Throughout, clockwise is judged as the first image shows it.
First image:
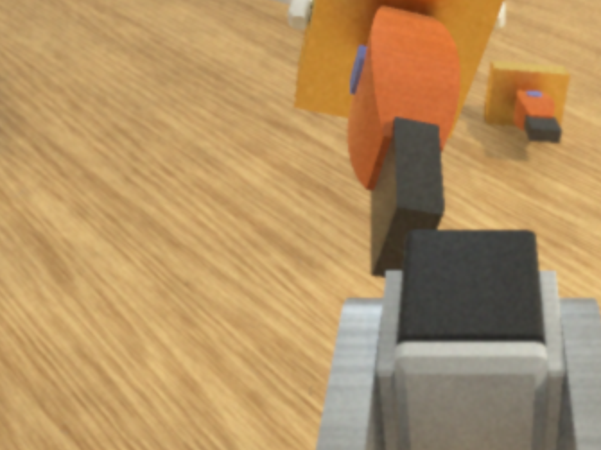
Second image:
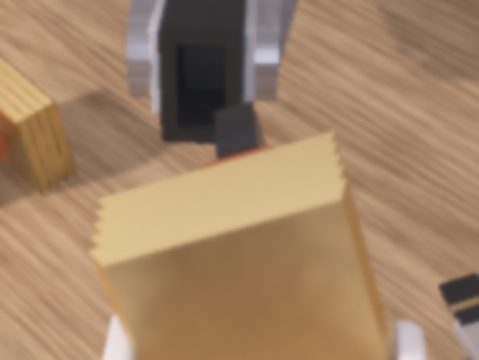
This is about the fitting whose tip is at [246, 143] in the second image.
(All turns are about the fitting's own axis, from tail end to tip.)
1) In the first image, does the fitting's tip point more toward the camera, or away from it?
toward

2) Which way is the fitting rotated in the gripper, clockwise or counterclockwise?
clockwise
